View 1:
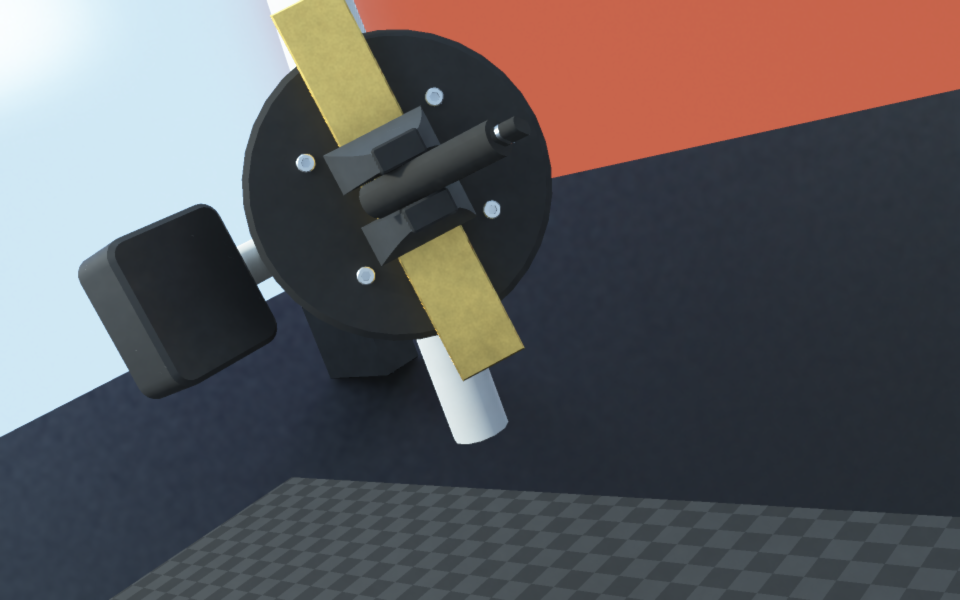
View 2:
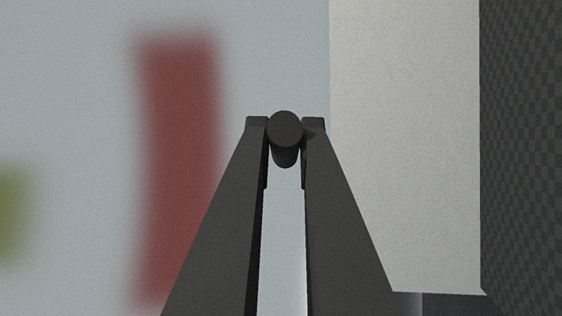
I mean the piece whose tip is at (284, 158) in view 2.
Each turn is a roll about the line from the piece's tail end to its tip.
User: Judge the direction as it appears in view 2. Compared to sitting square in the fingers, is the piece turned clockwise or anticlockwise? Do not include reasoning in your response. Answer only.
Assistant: anticlockwise

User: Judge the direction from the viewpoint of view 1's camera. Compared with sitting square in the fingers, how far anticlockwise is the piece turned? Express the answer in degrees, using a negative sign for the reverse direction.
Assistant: -32

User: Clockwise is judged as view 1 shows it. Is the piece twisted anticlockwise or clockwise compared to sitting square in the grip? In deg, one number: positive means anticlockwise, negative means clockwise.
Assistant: -32

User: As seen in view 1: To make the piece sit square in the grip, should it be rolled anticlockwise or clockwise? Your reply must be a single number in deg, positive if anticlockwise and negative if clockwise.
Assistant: 32
